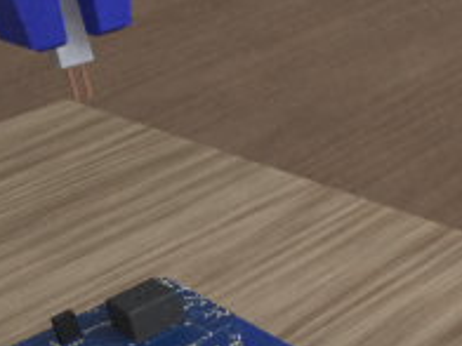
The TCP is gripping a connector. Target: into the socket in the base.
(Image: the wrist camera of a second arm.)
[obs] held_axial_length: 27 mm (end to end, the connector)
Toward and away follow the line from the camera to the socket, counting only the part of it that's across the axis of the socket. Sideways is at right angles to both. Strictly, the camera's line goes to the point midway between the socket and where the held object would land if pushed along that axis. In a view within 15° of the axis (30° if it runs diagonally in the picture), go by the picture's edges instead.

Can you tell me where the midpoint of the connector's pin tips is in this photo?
[83, 98]
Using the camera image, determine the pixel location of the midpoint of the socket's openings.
[140, 294]
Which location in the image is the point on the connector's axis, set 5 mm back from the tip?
[75, 70]
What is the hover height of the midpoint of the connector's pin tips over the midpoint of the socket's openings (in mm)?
40 mm
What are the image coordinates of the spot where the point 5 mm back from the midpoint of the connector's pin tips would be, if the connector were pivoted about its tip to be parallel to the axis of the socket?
[75, 70]
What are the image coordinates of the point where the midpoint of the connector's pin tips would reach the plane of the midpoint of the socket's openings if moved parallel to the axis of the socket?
[140, 293]
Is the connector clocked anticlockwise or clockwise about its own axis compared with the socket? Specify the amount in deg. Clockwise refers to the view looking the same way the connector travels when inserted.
Can't tell exactly from this view: probably between 34.0 deg clockwise and 24.0 deg anticlockwise. I'd look again from closer, or from another side.
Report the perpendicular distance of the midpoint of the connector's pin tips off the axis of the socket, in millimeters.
1 mm
